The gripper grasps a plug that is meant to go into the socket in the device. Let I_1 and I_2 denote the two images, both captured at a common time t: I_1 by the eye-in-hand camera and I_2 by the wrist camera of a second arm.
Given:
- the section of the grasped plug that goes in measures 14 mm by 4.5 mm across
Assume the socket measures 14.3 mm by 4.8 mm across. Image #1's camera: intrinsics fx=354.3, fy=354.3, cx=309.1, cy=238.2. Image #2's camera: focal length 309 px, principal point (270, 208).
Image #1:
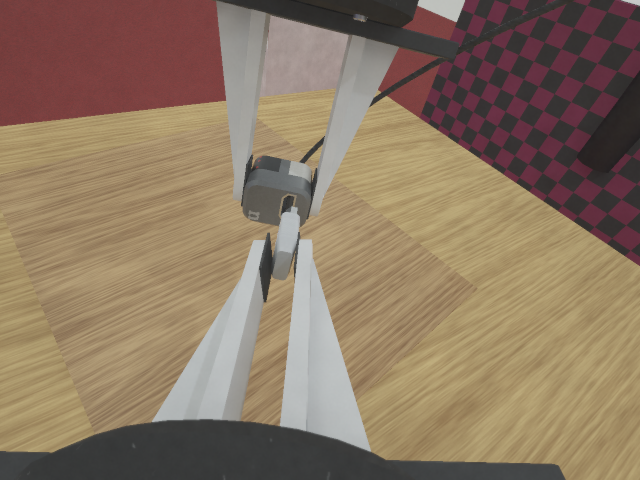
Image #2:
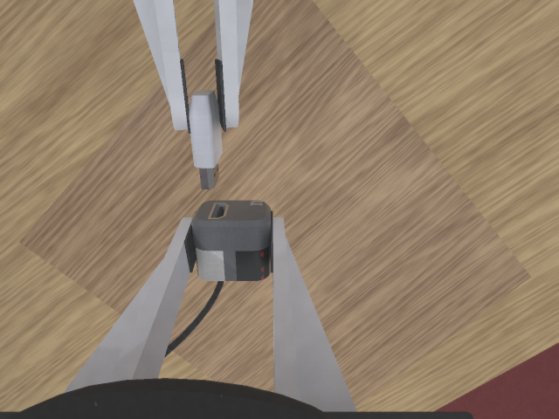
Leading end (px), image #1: (289, 219)
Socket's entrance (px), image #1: (286, 208)
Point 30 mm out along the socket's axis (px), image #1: (280, 248)
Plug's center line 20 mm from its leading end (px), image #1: (285, 246)
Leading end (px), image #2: (211, 182)
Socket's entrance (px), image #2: (219, 210)
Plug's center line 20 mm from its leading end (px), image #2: (206, 130)
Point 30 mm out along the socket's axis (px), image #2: (213, 137)
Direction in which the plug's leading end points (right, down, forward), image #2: [-0.01, 0.88, 0.47]
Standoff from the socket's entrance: 13.4 mm
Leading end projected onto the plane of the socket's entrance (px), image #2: (213, 213)
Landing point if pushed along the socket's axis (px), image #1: (291, 203)
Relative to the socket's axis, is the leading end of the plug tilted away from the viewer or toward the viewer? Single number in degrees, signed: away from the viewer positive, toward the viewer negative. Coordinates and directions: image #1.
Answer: 4
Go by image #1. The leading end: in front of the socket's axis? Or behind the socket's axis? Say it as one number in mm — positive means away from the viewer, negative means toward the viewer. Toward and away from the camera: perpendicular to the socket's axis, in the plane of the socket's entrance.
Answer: -3.0
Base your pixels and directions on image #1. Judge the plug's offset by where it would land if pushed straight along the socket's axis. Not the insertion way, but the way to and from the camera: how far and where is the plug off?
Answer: 3.0 mm too close to the camera
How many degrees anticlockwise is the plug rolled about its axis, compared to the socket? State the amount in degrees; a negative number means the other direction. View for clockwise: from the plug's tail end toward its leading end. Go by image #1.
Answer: -1
